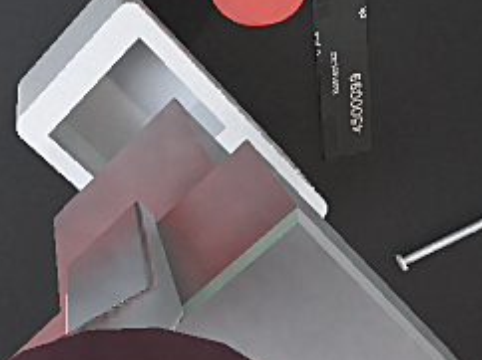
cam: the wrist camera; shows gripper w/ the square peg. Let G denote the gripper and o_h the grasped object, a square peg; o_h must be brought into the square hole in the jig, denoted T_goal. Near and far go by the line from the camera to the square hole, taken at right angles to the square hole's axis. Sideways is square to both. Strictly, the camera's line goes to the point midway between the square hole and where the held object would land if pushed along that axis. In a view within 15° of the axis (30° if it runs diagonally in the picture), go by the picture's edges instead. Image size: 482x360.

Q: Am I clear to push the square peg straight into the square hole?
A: Yes. It's lined up and straight, so push it straight in.
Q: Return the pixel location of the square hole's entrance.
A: (136, 131)
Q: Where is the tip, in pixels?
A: (167, 212)
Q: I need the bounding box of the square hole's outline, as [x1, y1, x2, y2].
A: [47, 36, 226, 214]
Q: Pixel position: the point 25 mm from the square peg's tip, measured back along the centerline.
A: (186, 261)
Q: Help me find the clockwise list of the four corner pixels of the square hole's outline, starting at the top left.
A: (139, 36), (226, 127), (134, 214), (47, 135)
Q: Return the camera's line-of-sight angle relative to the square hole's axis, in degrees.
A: 18.6
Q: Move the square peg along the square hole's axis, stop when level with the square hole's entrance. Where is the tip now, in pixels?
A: (136, 131)
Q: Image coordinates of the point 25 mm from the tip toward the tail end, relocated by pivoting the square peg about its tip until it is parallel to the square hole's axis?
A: (186, 261)
